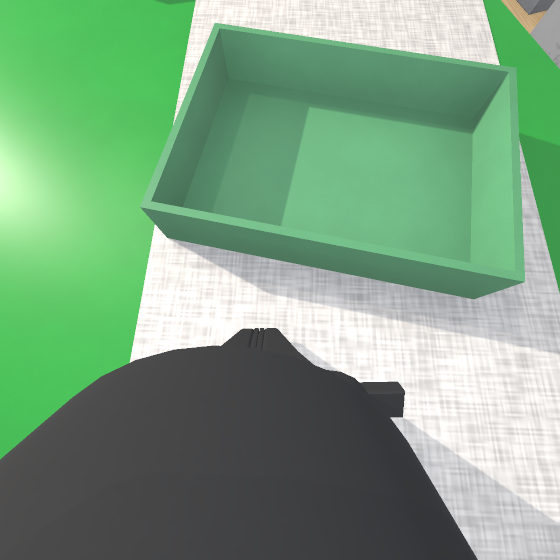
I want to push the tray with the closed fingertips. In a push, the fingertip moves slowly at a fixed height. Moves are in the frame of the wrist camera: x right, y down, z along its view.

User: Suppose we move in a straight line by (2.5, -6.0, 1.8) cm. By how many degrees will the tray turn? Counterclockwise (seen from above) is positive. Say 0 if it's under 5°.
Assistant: 0

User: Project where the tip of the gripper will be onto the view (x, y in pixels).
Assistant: (306, 221)

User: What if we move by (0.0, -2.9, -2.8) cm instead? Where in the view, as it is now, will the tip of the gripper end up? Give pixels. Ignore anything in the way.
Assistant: (254, 273)
